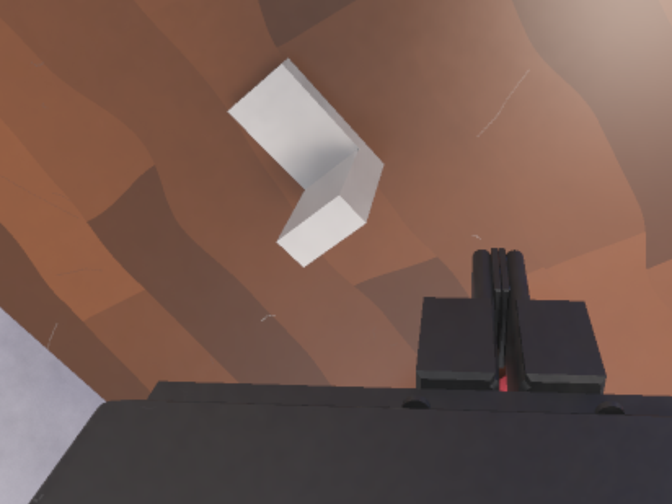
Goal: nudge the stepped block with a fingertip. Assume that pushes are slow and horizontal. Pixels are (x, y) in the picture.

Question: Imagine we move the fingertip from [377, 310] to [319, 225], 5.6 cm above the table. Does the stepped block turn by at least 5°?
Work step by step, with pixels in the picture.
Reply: In the picture, it goes mostly up.
The center of mass is at [320, 172]. Projected to the push's height, it's at [304, 203].
The push's line passes through the center of mass.
Pushing up, through the center of mass, slides it with almost no turn.
Answer: No.
